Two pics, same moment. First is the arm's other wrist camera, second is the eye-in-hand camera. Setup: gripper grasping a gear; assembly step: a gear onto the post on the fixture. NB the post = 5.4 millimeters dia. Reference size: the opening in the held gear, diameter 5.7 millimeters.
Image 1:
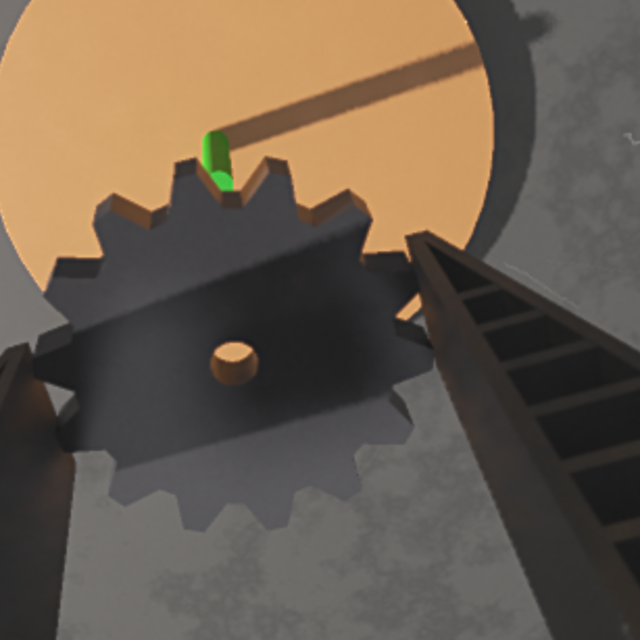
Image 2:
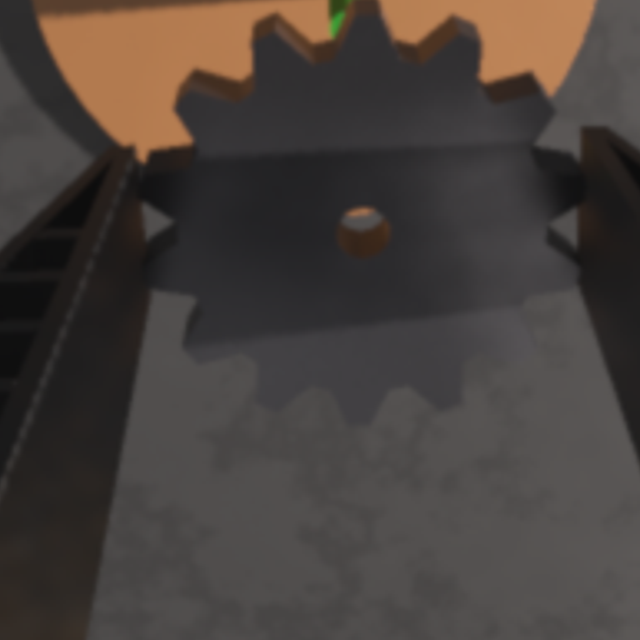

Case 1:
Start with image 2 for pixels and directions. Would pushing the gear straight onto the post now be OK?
Yes. It's lined up and straight, so guide it straight on.
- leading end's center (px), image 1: (232, 340)
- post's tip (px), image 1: (218, 186)
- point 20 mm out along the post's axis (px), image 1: (221, 221)
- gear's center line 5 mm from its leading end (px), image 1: (233, 357)
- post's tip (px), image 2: (346, 28)
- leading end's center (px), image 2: (360, 206)
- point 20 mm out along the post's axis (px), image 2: (350, 69)
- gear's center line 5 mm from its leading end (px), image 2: (362, 225)
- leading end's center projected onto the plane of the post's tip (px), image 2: (345, 28)
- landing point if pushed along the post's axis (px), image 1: (219, 186)
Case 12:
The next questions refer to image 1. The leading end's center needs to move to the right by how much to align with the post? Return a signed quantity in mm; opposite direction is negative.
-0.1
